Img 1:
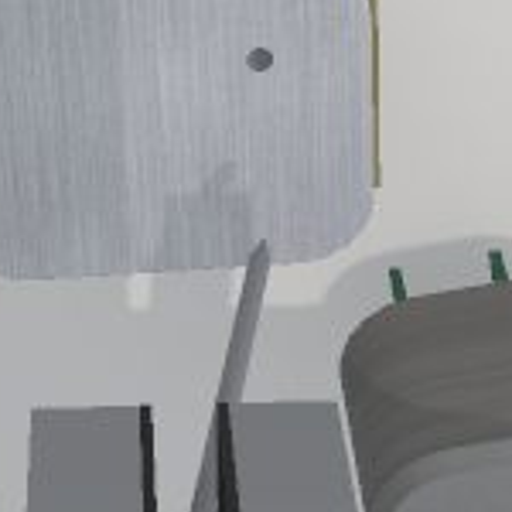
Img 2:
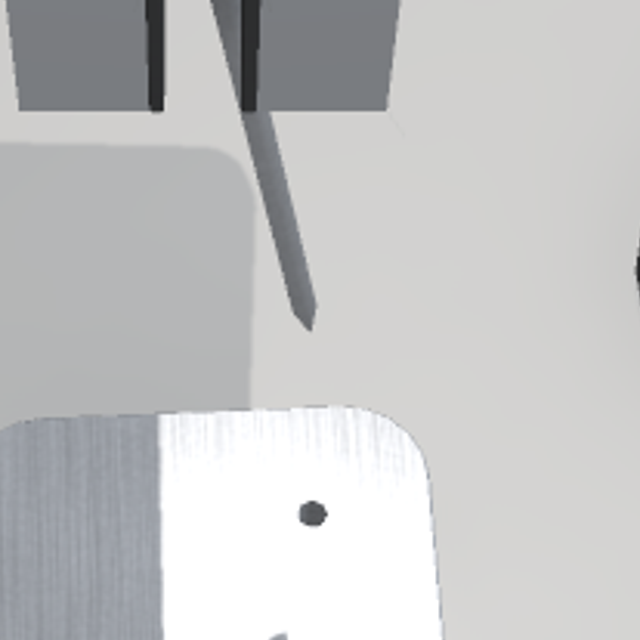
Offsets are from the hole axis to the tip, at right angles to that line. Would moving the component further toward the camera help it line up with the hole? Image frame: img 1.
Yes
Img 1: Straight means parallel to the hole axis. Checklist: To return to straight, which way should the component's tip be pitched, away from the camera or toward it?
The tip should be pitched 2° toward the camera.
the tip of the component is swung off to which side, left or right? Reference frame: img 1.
right
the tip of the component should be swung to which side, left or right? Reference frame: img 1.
left
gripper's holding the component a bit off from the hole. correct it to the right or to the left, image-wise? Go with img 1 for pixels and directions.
to the right
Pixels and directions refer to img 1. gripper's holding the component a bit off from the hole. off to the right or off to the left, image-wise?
to the left
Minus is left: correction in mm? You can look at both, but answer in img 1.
2.2 mm
